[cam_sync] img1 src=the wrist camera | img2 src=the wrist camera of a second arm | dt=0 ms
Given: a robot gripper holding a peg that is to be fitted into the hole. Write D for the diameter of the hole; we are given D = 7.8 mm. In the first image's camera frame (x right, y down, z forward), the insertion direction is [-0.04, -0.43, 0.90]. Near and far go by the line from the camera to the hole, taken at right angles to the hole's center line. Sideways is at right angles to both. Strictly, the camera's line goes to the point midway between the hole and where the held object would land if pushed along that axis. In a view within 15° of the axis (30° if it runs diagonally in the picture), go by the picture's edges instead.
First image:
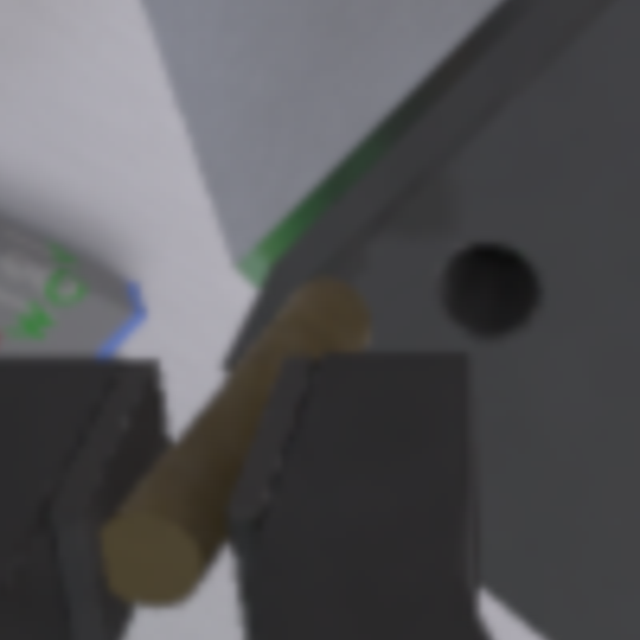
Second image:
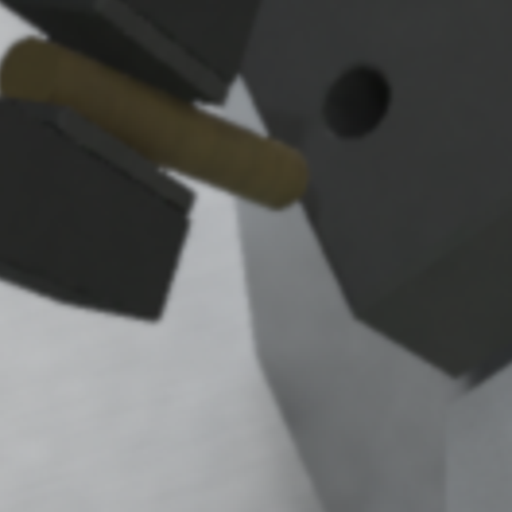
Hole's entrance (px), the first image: (488, 291)
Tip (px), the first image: (330, 319)
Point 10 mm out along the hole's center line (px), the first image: (477, 341)
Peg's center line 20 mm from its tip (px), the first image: (243, 435)
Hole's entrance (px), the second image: (353, 101)
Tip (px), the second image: (280, 178)
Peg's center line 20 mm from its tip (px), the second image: (154, 126)
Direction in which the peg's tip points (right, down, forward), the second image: [0.40, 0.12, 0.91]
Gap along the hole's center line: 7.0 mm
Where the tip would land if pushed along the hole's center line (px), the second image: (317, 203)
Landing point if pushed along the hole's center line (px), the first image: (343, 284)
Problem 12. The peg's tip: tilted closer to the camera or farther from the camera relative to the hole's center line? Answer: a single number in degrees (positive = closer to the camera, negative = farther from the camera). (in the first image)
3
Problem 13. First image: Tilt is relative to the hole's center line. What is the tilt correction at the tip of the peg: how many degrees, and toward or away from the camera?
3° away from the camera
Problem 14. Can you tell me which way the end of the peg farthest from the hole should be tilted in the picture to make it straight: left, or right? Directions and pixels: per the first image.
Right
